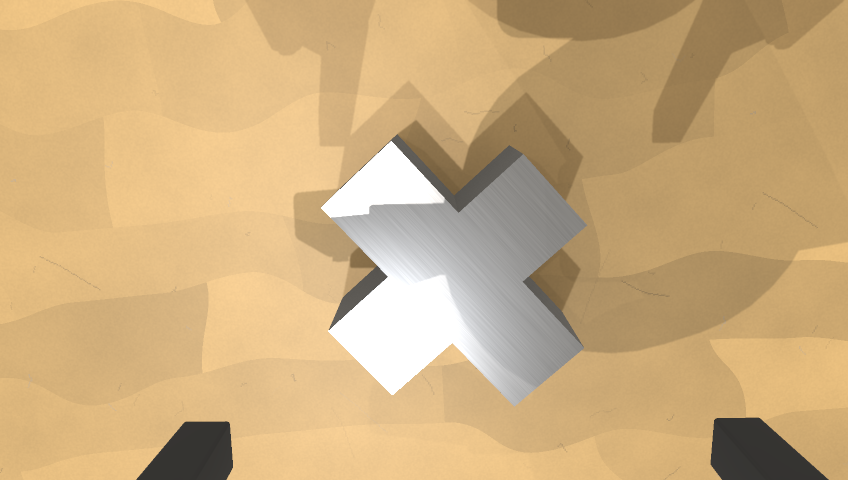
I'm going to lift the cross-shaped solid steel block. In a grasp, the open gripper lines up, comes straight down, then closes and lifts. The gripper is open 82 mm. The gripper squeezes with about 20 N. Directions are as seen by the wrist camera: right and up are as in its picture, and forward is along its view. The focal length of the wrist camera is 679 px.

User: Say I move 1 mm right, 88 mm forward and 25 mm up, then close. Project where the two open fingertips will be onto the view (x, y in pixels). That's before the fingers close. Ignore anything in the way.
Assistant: [317, 274] and [591, 271]

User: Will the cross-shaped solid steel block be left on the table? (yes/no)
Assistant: no

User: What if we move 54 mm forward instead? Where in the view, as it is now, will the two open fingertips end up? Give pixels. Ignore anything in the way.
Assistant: [293, 380] and [622, 378]

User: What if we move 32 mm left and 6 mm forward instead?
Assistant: [64, 434] and [518, 431]

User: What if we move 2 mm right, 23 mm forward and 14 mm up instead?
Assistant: [273, 341] and [675, 338]

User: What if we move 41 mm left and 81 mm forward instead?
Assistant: [168, 361] and [450, 358]

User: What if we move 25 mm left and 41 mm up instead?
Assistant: [88, 207] and [567, 202]

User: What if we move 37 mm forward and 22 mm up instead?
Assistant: [278, 296] and [642, 293]
